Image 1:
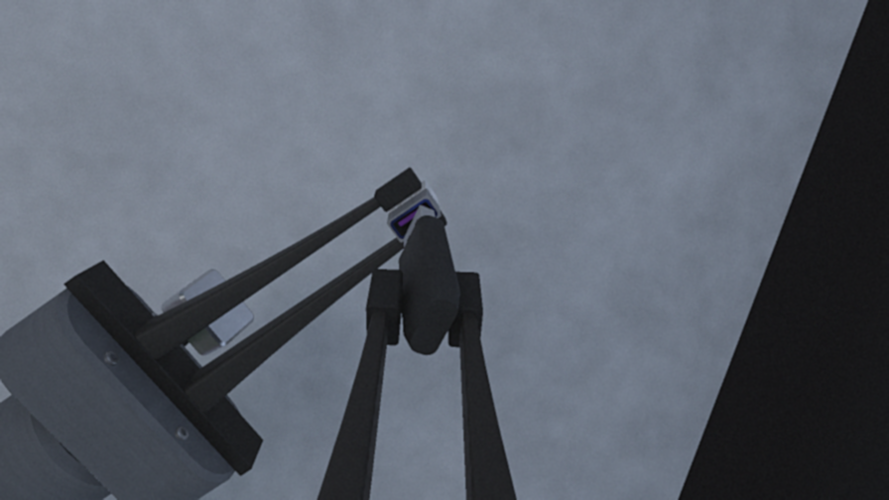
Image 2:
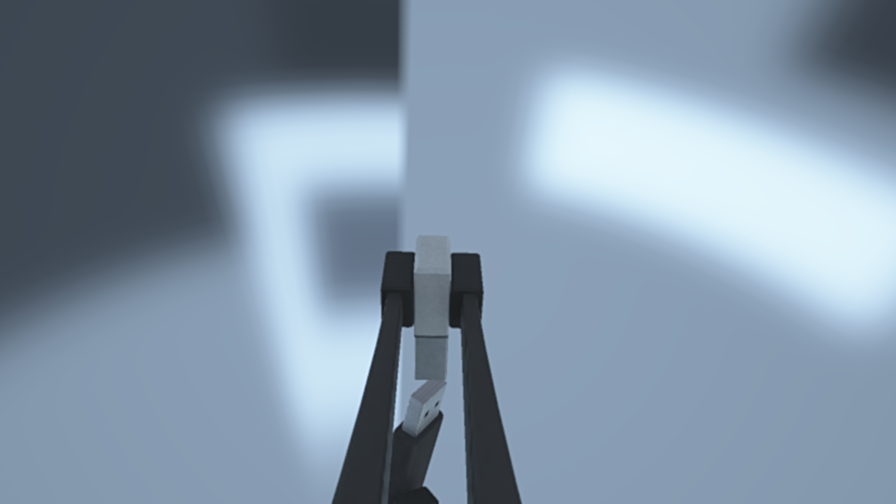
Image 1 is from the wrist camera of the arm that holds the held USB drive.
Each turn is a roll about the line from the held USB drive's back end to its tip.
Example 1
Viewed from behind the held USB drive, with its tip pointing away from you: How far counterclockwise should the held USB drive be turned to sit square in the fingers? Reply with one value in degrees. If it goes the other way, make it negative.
23
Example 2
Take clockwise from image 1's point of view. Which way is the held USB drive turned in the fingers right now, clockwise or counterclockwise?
clockwise
